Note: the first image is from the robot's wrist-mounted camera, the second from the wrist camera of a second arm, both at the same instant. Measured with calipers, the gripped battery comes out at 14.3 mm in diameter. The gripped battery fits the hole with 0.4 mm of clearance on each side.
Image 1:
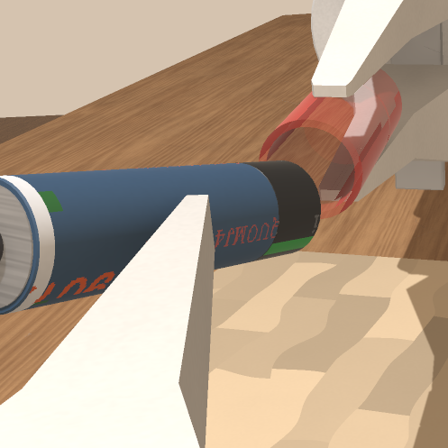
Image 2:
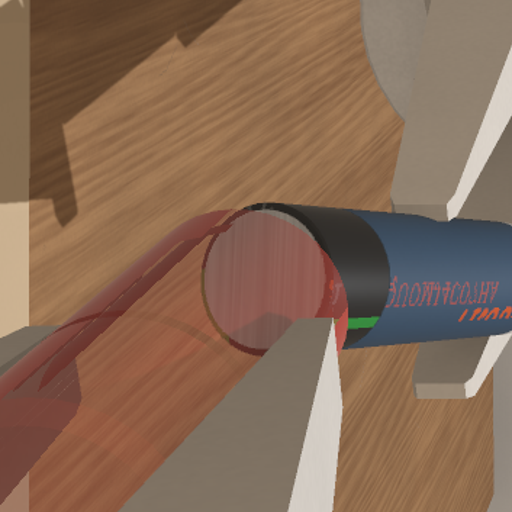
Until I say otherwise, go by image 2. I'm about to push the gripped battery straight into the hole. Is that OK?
No. Swing the gripped battery's tail end 18° left and 19° toward the top of the picture, pivoting on its tip. Move the gripped battery 2 mm right and 1 mm toward the top of the picture. Then guide it straight in.
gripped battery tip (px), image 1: (283,207)
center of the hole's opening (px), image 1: (310,170)
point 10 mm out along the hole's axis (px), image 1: (292,194)
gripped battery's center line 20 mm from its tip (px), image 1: (192,219)
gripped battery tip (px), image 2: (263,279)
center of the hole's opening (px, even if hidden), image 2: (244,308)
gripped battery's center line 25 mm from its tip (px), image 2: (398,278)
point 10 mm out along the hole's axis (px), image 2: (277,269)
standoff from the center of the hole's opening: 11 mm
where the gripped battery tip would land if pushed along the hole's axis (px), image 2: (225,322)
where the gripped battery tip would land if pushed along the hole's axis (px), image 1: (303,180)

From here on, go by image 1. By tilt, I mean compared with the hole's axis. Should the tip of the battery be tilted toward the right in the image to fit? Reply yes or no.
no

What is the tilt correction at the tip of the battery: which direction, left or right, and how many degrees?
Left, 20°
